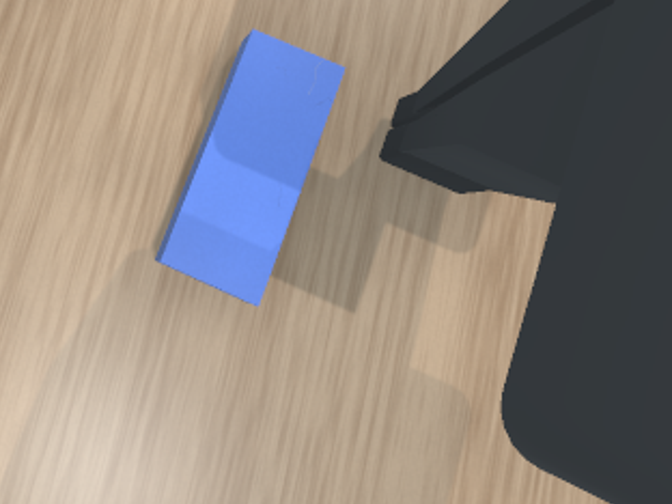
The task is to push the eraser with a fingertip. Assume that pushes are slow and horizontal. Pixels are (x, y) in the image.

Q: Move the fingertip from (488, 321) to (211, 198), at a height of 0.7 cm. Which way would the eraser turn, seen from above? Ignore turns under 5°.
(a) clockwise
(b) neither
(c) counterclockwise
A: a
